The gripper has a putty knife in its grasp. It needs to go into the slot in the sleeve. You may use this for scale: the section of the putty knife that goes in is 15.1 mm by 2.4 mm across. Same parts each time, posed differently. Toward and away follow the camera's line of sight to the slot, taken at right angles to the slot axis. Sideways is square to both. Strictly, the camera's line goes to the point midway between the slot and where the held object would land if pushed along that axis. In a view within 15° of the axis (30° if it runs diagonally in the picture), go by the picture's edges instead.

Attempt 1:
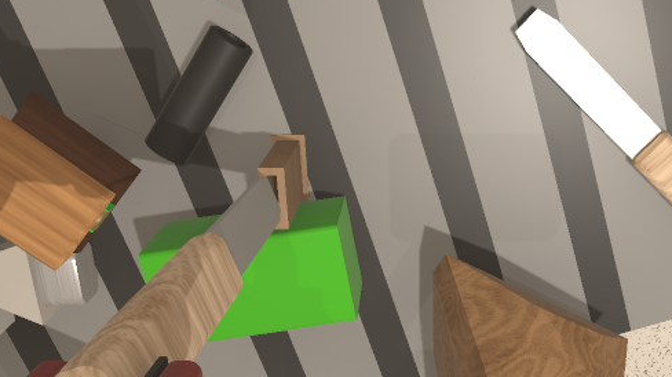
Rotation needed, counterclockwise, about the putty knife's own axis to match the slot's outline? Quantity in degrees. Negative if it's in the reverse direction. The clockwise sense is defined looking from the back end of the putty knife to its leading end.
-19

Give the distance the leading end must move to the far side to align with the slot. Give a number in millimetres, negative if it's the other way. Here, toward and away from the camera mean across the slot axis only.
+1

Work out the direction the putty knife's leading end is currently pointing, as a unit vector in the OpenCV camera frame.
[0.00, -0.34, 0.94]

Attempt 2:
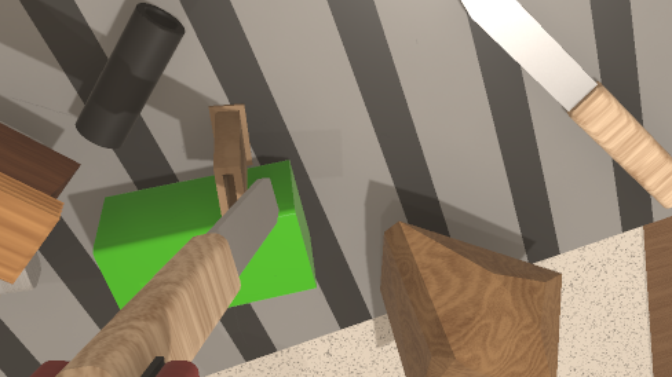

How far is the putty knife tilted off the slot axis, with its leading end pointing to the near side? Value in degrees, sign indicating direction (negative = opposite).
-16

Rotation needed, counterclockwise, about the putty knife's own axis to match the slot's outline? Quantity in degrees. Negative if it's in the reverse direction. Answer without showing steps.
-11

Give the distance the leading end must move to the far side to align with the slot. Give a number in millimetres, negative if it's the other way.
+2

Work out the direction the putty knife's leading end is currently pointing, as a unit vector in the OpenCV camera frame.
[0.00, -0.34, 0.94]

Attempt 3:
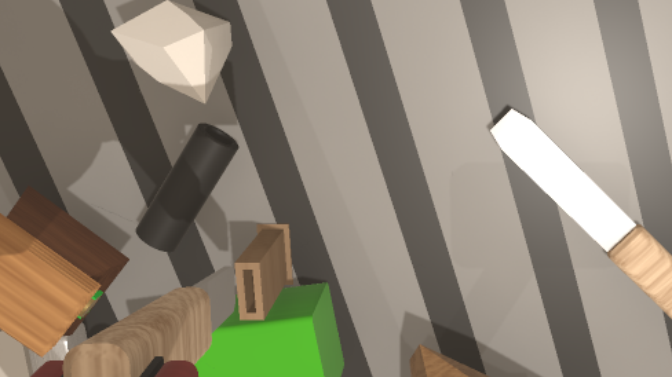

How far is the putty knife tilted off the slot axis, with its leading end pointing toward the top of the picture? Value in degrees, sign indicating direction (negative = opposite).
-13

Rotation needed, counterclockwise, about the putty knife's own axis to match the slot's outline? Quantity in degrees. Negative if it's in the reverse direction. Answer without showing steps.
0

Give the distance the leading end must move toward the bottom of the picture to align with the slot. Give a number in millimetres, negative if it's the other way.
+4

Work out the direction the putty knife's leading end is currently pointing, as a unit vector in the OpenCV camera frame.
[-0.11, -0.10, 0.99]

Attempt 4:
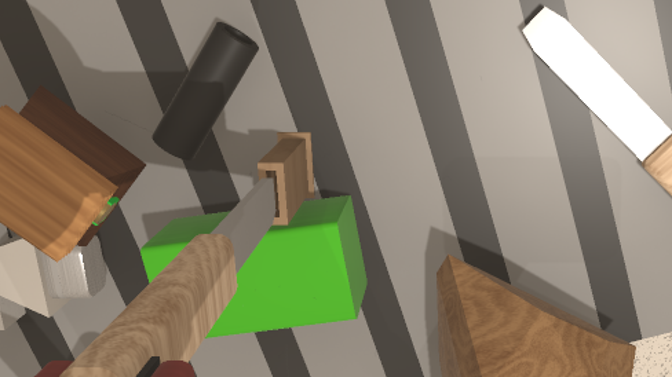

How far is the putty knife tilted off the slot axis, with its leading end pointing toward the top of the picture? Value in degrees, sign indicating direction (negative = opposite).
0

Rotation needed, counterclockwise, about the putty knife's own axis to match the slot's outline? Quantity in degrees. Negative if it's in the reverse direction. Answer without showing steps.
0

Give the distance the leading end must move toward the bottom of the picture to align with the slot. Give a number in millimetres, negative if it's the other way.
0

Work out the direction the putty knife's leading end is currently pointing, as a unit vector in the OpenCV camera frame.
[0.00, -0.34, 0.94]

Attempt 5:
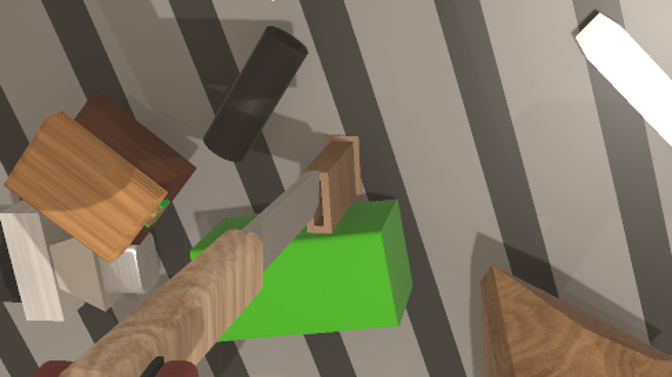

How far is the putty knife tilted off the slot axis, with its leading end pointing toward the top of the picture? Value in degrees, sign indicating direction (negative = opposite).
-2

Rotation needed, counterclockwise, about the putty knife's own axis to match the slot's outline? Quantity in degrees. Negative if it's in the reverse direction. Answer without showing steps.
+5

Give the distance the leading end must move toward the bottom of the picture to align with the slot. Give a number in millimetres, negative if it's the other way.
+6

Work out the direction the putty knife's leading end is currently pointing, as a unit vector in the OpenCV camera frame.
[0.12, -0.36, 0.93]
